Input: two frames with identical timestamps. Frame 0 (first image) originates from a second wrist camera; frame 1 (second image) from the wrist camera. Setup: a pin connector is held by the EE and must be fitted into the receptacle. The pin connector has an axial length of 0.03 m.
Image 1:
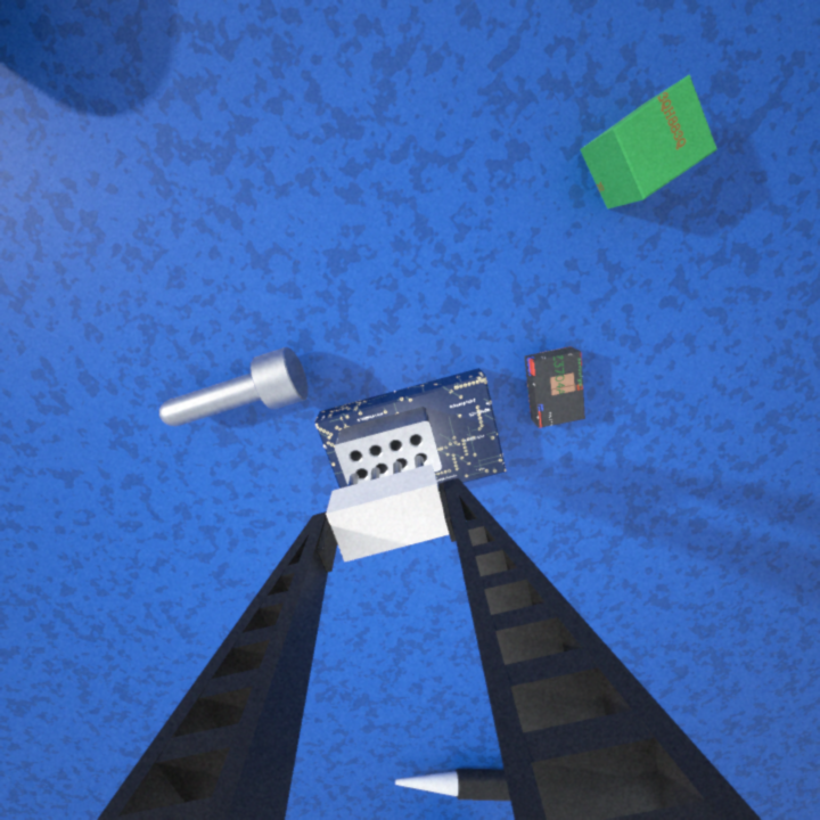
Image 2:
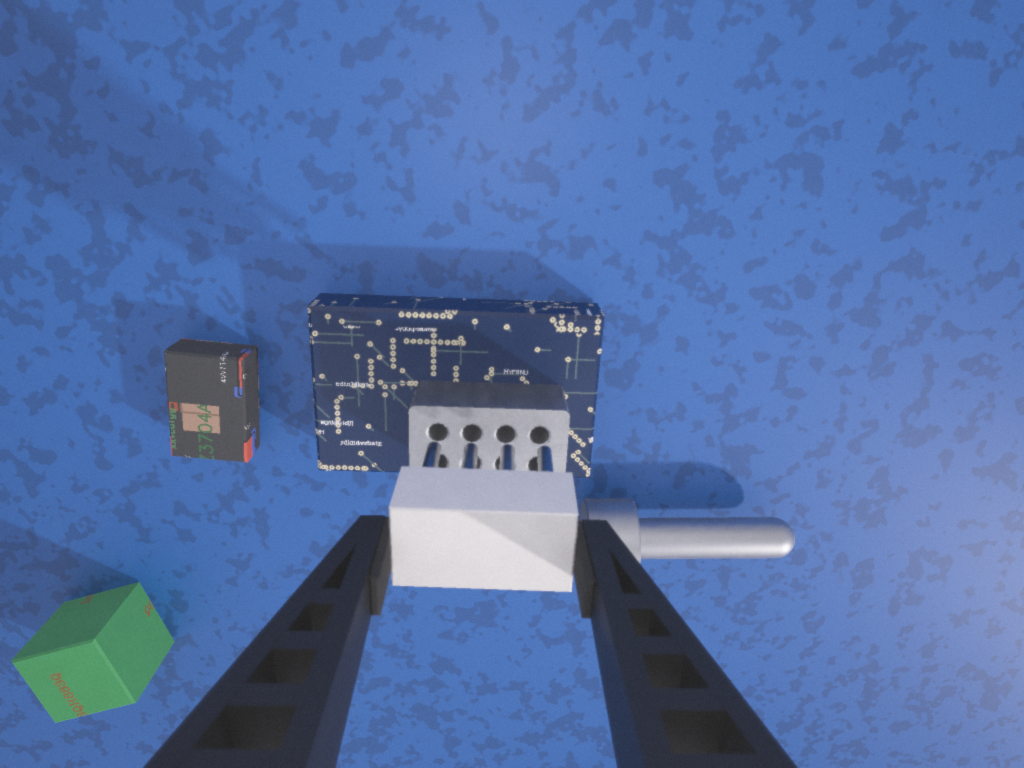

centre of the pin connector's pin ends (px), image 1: (389, 478)
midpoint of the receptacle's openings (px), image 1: (388, 457)
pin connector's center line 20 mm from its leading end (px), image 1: (389, 506)
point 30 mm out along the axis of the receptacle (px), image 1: (387, 499)
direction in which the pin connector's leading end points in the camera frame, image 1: [-0.03, -0.29, 0.96]
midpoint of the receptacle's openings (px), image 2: (488, 449)
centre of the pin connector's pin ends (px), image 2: (488, 465)
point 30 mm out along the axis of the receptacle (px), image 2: (486, 519)
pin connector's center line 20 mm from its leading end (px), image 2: (485, 518)
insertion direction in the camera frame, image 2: [-0.01, -0.35, 0.94]
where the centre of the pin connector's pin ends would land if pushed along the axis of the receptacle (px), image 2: (489, 441)
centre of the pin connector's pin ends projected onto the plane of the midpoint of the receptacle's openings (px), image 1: (389, 462)

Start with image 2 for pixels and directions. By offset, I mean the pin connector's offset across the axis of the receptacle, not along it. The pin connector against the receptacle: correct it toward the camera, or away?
away

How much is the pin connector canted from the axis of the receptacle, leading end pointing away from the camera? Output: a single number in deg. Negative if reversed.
-2

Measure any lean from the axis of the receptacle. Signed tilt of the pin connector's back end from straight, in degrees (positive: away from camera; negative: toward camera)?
+2°

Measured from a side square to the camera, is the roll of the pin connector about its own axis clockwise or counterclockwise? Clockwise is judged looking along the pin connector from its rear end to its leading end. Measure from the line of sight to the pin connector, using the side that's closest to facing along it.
counterclockwise

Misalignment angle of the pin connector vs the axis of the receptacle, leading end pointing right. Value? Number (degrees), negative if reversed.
+1
